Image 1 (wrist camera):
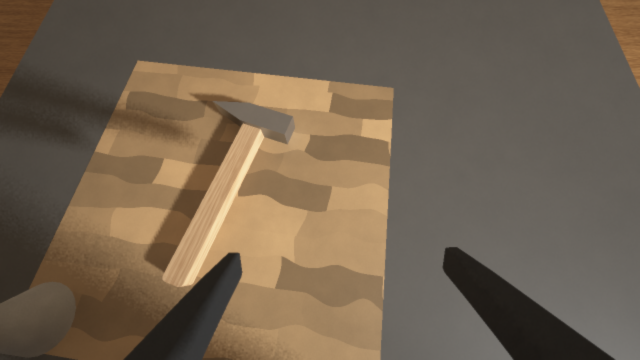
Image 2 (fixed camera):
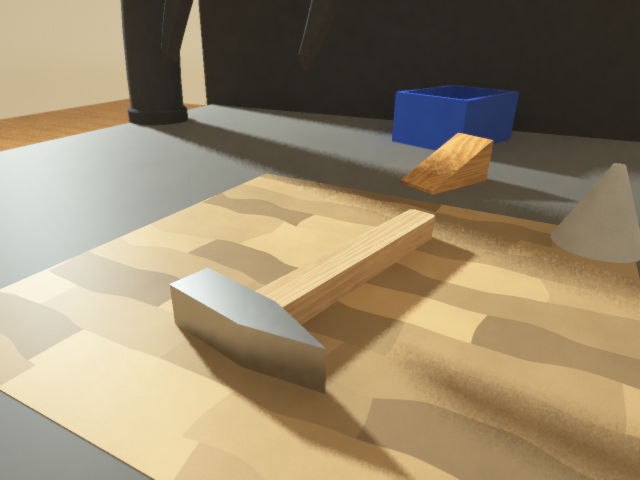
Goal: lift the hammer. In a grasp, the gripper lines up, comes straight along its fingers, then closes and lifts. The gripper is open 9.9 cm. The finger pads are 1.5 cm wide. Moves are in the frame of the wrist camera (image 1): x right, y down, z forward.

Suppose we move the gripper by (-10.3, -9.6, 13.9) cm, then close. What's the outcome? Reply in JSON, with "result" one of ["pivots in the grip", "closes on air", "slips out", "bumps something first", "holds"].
{"result": "bumps something first"}
